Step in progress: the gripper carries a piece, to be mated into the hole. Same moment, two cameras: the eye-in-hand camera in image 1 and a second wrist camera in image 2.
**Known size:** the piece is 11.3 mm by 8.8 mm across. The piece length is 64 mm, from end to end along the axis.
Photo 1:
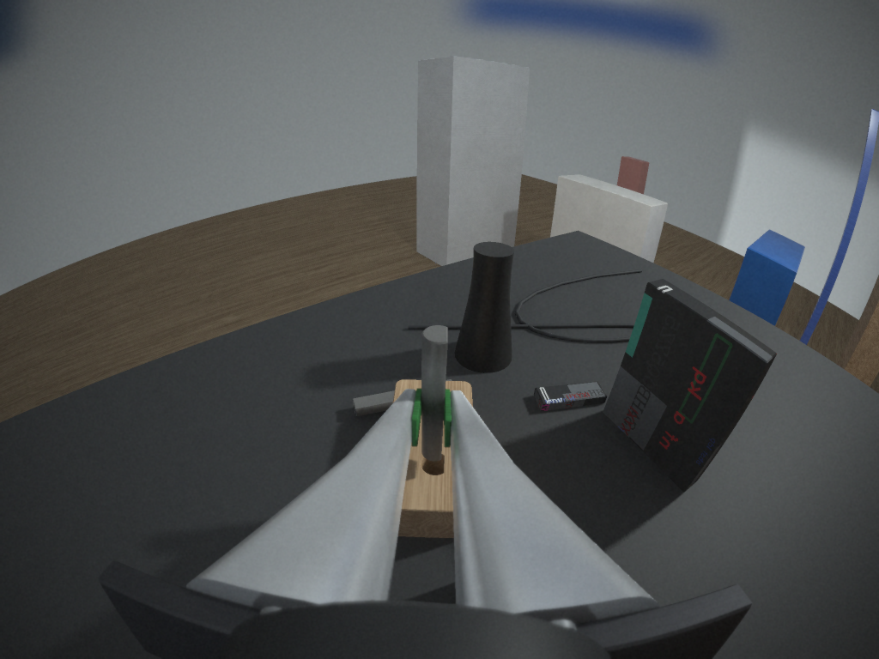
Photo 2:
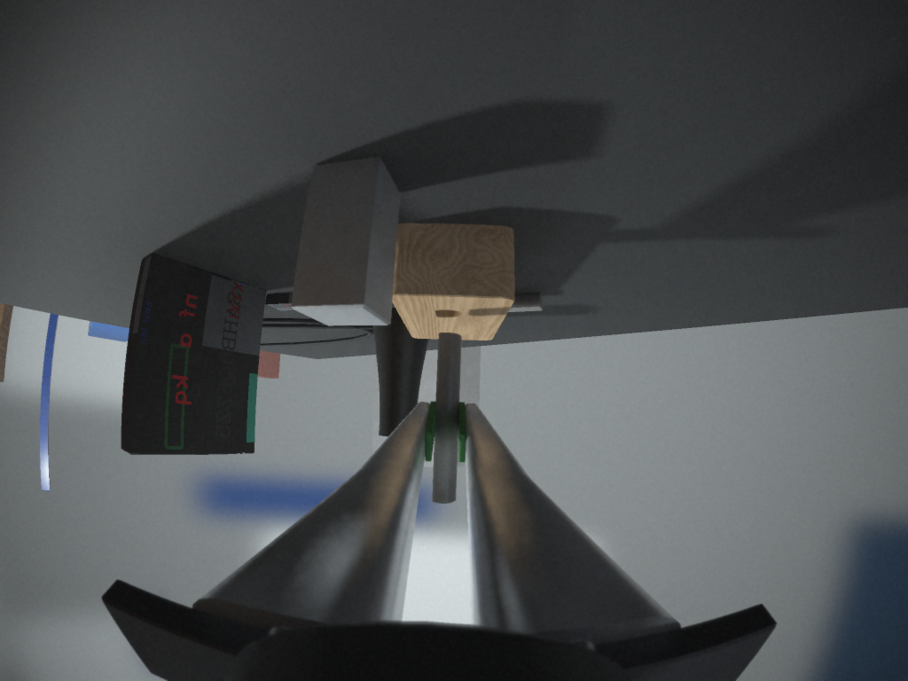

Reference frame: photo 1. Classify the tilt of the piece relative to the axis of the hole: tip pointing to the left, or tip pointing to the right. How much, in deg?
Left, 0.4°

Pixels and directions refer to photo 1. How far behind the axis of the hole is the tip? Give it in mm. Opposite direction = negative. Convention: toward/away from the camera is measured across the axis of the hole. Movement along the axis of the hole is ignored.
1
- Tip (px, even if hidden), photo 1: (434, 451)
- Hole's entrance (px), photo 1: (435, 463)
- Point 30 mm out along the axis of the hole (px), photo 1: (436, 419)
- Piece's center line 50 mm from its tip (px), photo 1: (437, 365)
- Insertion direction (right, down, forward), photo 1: [-0.02, 0.83, 0.56]
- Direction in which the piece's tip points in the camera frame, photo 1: [-0.03, 0.83, 0.56]
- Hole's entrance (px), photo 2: (446, 314)
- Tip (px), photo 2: (447, 334)
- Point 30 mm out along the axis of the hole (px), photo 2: (444, 391)
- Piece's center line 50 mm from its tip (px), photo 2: (442, 465)
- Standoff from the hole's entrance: 8 mm
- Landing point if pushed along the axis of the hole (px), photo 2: (447, 314)
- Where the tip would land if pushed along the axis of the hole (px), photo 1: (434, 462)

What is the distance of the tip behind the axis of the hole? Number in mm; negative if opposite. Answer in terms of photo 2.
1
